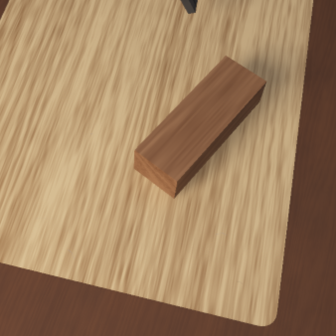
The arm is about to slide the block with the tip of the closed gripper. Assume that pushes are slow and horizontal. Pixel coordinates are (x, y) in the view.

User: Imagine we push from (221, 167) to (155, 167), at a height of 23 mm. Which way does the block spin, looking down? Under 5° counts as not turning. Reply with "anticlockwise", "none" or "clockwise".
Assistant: clockwise
